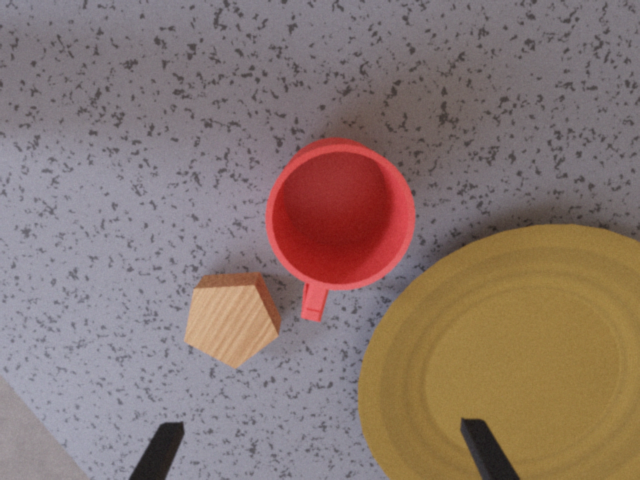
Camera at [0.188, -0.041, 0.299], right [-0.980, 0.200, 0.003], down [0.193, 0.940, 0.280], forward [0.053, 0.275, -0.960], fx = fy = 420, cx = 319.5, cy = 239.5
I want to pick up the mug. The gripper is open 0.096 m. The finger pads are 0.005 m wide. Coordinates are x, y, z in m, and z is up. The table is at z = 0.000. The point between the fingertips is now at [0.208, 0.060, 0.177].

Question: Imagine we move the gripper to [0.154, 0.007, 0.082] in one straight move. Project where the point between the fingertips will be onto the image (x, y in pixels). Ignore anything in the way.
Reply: [401, 196]

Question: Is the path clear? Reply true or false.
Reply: true

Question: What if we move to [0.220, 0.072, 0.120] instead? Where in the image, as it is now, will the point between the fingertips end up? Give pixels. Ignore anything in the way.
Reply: [301, 367]

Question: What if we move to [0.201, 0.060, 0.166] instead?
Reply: [338, 401]

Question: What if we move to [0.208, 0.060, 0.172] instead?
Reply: [322, 416]
